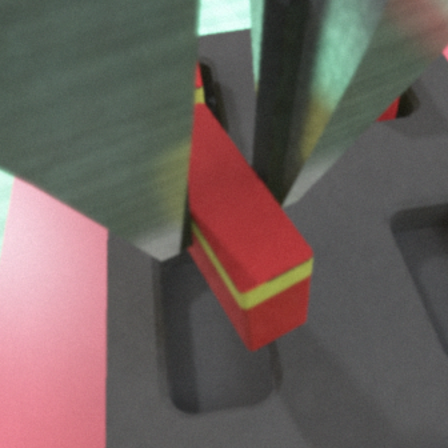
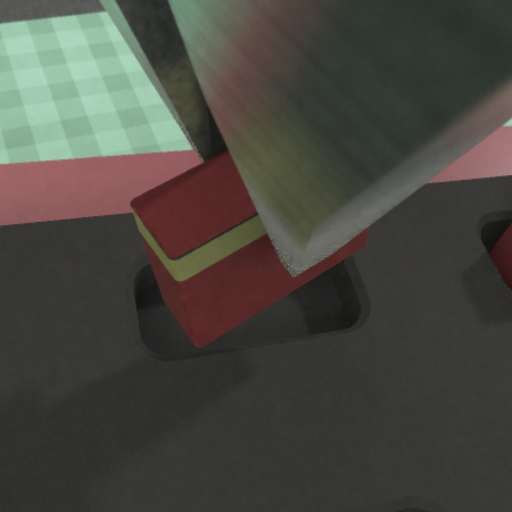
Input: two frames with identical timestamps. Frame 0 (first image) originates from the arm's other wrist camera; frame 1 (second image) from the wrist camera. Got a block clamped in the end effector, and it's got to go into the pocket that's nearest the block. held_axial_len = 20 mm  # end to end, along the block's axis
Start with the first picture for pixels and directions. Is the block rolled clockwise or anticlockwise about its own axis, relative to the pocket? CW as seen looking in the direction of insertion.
anticlockwise

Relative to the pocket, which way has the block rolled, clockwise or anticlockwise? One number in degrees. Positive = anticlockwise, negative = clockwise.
20.3

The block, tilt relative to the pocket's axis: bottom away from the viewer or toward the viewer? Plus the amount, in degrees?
10.6° away

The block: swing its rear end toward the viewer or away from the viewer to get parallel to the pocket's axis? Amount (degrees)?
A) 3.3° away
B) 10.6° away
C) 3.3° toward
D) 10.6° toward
B

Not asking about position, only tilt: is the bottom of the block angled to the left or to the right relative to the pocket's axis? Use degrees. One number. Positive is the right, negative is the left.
2.3
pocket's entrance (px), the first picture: x=211, y=310
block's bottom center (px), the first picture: x=232, y=263
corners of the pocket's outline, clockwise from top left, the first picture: x=156, y=241, x=244, y=228, x=279, y=397, x=168, y=415
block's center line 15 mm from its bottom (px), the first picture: x=223, y=210
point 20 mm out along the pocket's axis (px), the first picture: x=197, y=233
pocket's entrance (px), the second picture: x=250, y=291
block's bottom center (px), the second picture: x=267, y=271
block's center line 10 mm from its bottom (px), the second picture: x=263, y=225
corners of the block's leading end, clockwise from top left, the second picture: x=161, y=297, x=326, y=202, x=368, y=245, x=198, y=350
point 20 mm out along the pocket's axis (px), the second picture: x=269, y=210
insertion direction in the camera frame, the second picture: [-0.14, 0.58, 0.81]
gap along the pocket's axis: 12.4 mm
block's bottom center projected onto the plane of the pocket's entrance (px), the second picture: x=255, y=315
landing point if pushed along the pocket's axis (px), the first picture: x=237, y=307
